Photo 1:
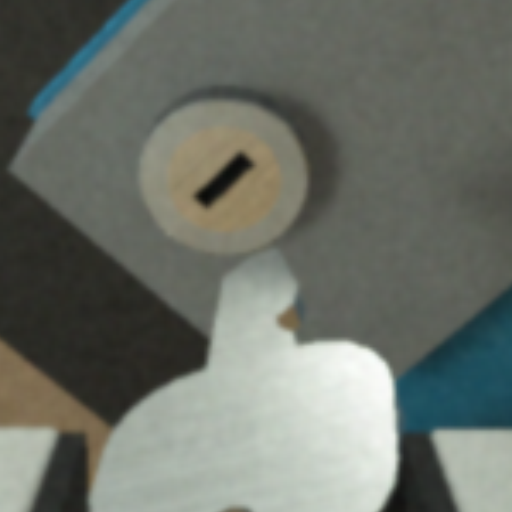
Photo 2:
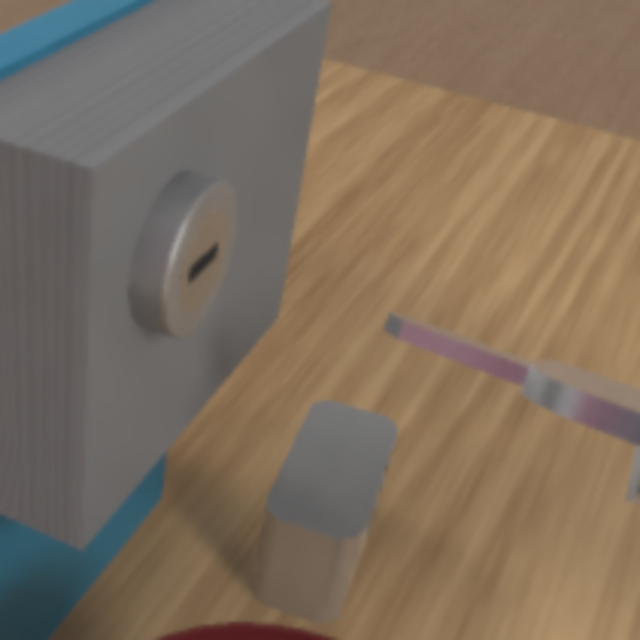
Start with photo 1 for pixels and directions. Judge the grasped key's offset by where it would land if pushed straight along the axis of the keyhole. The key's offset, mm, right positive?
5.8 mm
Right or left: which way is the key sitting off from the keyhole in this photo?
right
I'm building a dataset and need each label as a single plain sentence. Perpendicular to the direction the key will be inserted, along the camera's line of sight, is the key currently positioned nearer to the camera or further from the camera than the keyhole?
It is positioned nearer to the camera.
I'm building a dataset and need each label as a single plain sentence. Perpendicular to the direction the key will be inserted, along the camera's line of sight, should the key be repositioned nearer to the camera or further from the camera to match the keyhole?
It should be repositioned further from the camera.
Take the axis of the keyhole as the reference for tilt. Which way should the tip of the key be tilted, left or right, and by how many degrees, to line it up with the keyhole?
Left, 3 degrees
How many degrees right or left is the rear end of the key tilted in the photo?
3° left.
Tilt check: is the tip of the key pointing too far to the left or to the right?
right
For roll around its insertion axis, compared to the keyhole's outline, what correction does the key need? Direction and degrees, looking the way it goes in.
Counterclockwise 26°
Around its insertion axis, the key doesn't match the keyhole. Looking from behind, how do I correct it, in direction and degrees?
Counter-clockwise by 26°
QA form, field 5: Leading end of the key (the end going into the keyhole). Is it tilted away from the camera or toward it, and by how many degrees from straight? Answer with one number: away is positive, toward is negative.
-3°
